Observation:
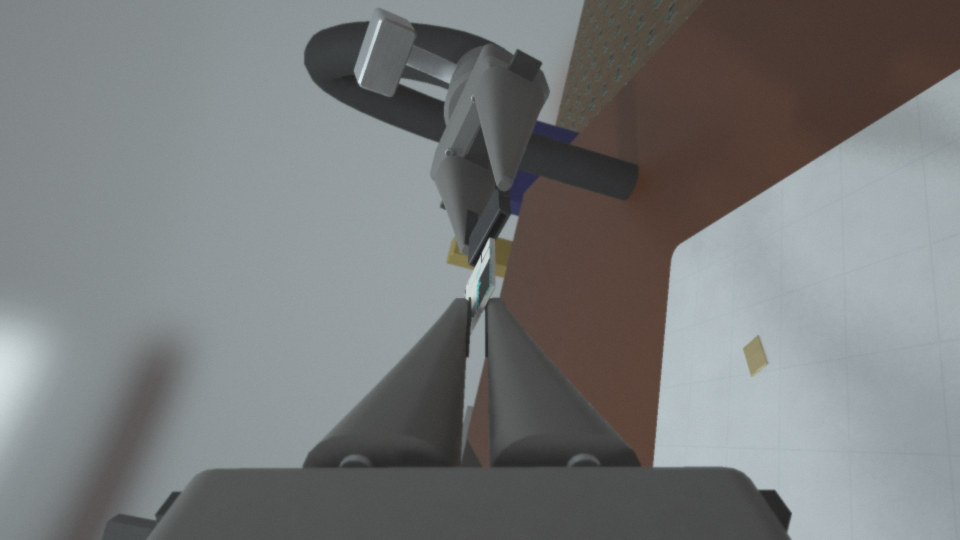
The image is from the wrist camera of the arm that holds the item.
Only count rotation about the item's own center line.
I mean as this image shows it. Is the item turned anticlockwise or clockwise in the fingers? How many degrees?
23° clockwise
